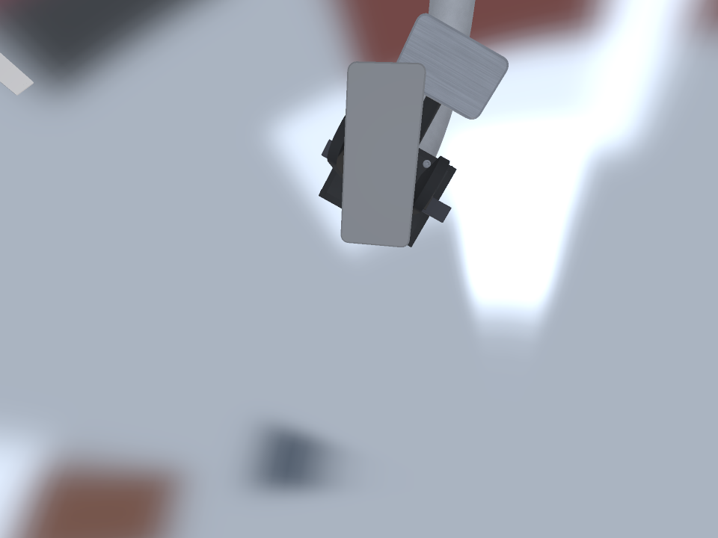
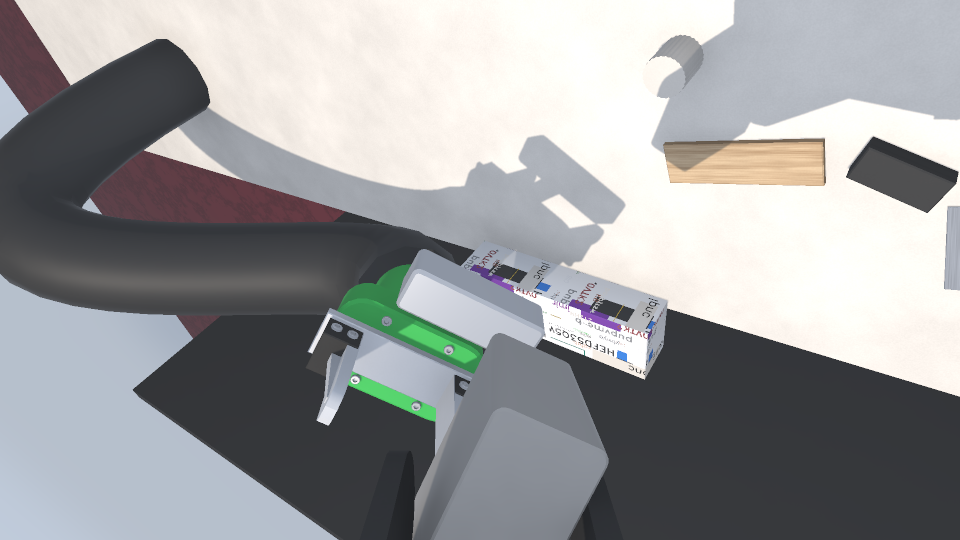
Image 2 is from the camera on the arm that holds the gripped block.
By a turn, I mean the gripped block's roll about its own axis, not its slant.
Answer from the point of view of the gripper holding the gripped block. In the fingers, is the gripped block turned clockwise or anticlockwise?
Clockwise
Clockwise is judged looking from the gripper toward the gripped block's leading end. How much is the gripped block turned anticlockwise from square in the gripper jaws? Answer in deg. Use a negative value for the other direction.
-25
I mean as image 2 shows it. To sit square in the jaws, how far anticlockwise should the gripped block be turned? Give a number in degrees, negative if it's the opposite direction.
+25
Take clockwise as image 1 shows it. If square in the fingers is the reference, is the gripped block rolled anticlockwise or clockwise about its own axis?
Anticlockwise
